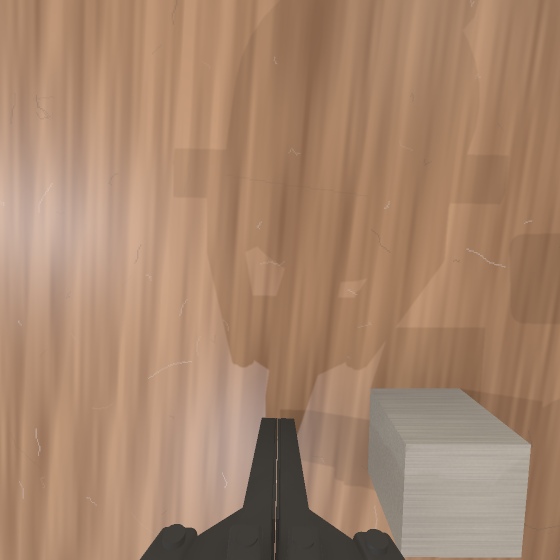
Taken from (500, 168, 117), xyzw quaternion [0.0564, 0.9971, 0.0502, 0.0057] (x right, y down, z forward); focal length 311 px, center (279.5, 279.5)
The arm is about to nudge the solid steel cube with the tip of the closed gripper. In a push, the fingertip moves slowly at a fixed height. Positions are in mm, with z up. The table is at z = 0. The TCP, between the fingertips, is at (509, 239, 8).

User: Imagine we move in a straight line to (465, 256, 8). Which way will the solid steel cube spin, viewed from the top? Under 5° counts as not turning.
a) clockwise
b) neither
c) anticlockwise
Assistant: c
